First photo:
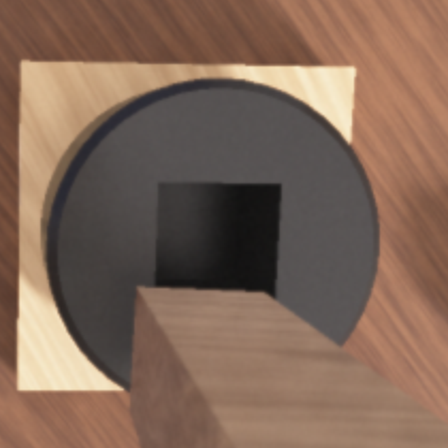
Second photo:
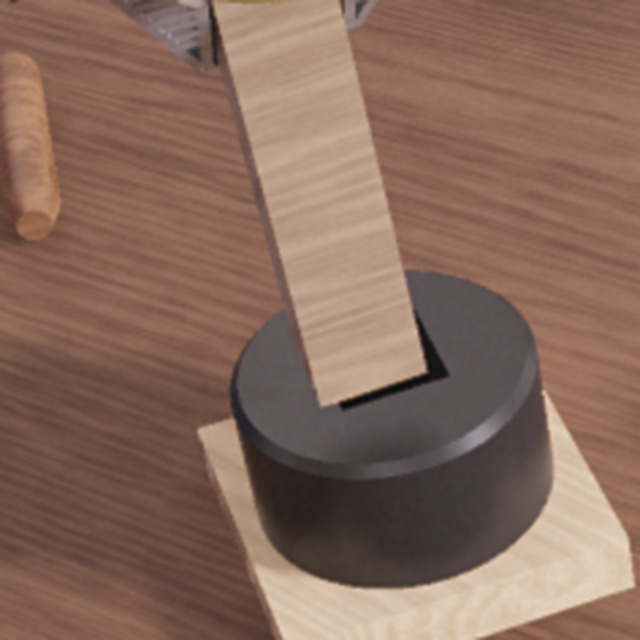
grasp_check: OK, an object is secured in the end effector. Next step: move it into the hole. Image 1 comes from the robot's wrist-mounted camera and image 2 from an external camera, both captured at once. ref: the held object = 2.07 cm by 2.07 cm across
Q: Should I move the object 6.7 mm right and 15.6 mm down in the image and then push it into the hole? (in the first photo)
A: No. That move goes the wrong way. Swing the object's tail end 2° right, pivoting on its tip. Move the object 6.7 mm right and 15.6 mm up in the image. Then push it straight in.

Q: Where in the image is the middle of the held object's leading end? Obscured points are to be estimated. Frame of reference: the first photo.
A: (195, 351)

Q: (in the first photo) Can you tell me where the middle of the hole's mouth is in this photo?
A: (217, 245)

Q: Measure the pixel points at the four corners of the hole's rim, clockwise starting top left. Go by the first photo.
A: (158, 182), (282, 183), (275, 306), (154, 305)

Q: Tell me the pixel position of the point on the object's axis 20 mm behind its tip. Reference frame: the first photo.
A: (218, 383)

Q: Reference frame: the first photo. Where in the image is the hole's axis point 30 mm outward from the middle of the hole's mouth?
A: (263, 269)

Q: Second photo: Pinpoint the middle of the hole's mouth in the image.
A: (379, 359)

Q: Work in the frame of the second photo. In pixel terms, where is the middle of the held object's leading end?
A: (359, 358)

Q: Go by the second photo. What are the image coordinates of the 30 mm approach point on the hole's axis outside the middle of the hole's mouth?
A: (356, 240)

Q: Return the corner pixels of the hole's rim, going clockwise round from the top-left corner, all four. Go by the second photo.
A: (310, 343), (415, 310), (450, 376), (342, 411)

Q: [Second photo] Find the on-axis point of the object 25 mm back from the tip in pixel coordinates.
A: (334, 257)

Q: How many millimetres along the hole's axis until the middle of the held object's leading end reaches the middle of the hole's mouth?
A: 15.3 mm

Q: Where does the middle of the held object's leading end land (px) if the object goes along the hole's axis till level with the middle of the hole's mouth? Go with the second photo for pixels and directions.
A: (372, 418)

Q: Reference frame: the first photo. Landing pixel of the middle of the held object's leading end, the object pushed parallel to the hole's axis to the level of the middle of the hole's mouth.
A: (178, 331)

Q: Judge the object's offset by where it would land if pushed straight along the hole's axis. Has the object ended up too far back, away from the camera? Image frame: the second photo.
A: No

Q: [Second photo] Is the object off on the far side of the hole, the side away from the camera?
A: No
